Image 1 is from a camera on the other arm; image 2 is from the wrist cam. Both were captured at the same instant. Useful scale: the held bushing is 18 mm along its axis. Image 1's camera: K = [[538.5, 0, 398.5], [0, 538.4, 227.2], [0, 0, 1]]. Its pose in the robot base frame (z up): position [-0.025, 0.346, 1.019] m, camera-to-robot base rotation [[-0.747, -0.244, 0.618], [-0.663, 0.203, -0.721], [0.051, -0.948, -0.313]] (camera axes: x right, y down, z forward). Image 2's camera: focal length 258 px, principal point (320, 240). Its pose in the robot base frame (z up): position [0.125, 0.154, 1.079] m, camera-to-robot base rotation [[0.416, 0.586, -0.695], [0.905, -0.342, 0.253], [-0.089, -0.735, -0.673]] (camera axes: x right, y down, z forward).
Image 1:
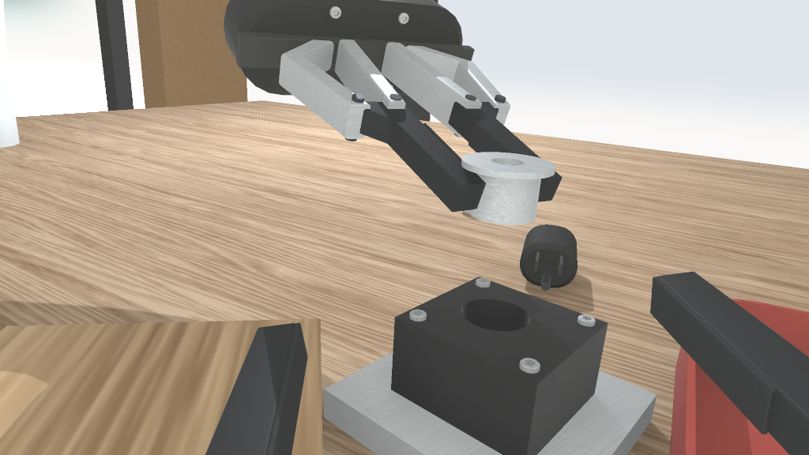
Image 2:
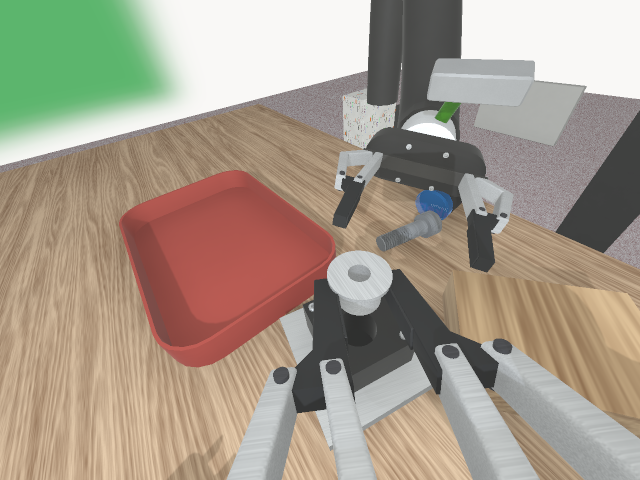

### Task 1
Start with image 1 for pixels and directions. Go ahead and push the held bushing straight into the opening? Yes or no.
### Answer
No. Move the held bushing 2 mm right and 2 mm towards the camera. Then guide it straight in.
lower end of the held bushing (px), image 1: (501, 214)
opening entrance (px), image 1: (495, 314)
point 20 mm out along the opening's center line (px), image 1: (501, 260)
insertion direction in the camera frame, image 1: [-0.05, 0.95, 0.31]
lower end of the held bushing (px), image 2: (358, 296)
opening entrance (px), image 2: (356, 327)
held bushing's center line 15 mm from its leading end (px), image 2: (359, 276)
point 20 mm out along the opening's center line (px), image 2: (357, 308)
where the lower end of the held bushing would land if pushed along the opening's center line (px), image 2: (357, 331)
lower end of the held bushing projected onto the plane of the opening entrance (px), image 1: (490, 311)
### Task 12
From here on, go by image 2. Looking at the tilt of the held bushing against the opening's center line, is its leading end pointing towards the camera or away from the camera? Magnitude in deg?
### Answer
towards, 1°
